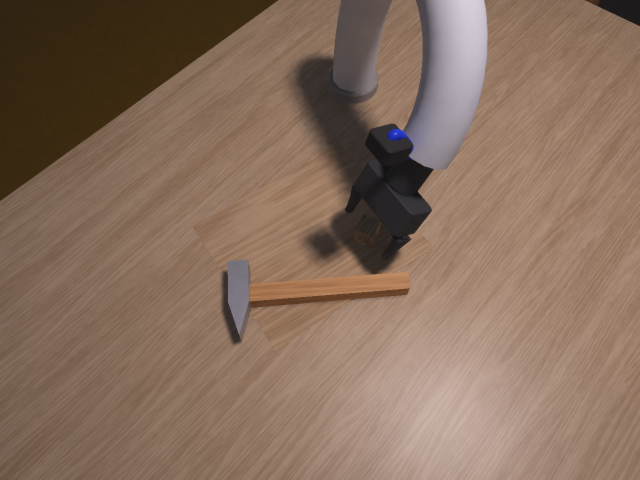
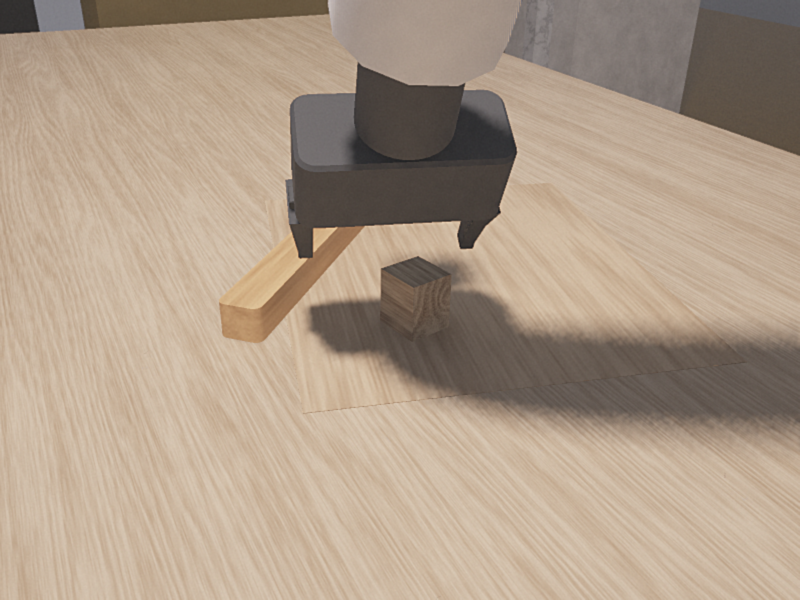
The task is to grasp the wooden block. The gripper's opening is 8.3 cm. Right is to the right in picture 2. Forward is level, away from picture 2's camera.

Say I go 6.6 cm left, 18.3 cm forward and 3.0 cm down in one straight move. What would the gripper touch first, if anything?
The hammer
